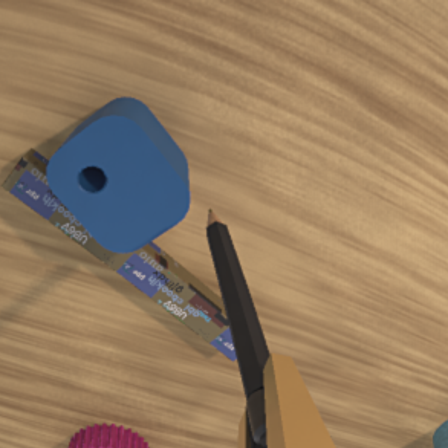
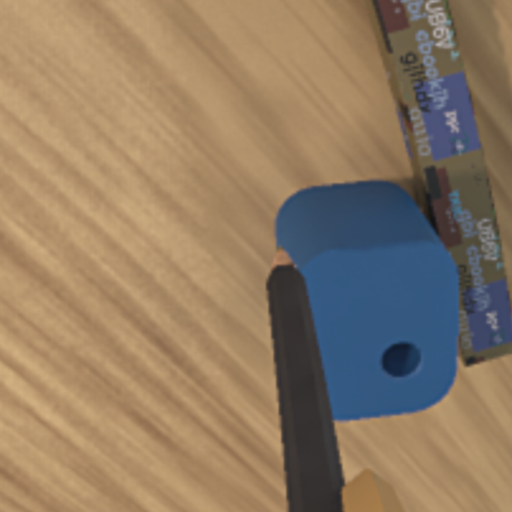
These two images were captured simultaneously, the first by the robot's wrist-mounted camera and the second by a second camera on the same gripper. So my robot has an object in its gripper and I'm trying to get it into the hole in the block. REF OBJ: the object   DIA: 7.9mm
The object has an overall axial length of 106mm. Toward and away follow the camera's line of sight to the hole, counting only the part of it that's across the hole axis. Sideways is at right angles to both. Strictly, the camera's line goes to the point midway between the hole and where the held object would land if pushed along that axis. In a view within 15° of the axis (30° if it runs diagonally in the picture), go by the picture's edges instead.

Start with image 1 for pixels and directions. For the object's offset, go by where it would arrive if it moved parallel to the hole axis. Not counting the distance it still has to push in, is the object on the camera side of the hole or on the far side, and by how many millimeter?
On the far side, 5.7 mm.
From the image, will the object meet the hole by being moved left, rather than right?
Yes
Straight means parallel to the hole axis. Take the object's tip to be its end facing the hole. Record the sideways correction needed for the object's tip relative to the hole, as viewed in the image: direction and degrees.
Right, 4°
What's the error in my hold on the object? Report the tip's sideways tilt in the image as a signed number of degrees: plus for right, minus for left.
-4°
